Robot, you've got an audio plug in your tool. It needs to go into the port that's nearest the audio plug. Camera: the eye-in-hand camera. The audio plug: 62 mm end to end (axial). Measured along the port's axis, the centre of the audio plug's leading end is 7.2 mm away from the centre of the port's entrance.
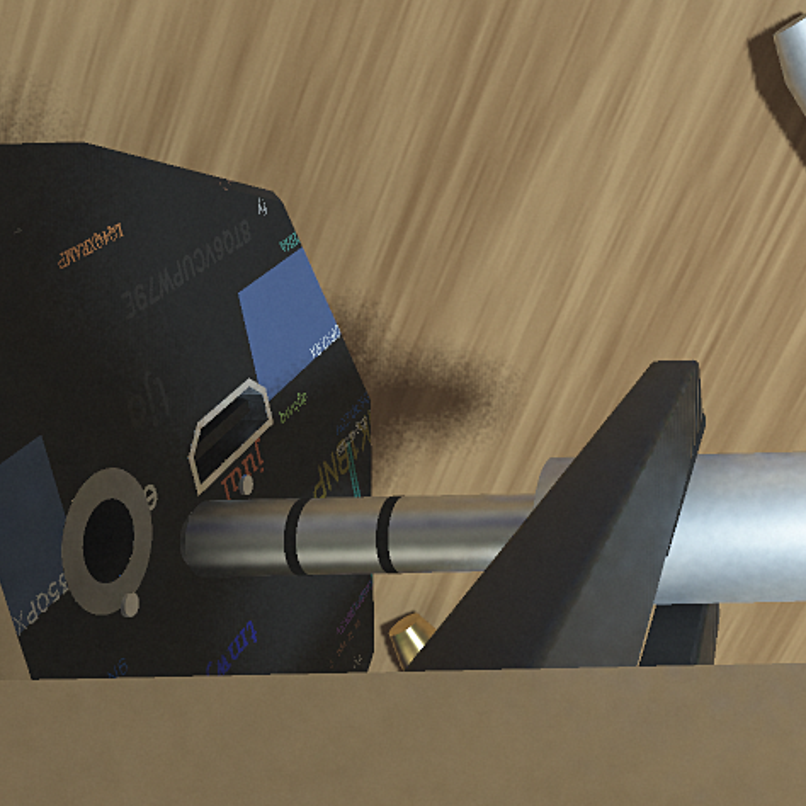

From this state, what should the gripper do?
It's lined up and straight, so push it straight in.
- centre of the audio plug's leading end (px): (194, 538)
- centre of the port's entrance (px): (109, 540)
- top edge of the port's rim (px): (111, 498)
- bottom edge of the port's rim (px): (106, 583)
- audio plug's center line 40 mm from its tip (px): (672, 528)
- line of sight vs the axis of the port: 58 degrees
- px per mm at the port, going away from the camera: 7.4
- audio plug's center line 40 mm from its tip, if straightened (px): (673, 528)
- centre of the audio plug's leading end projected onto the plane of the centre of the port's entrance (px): (109, 540)
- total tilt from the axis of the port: 0 degrees
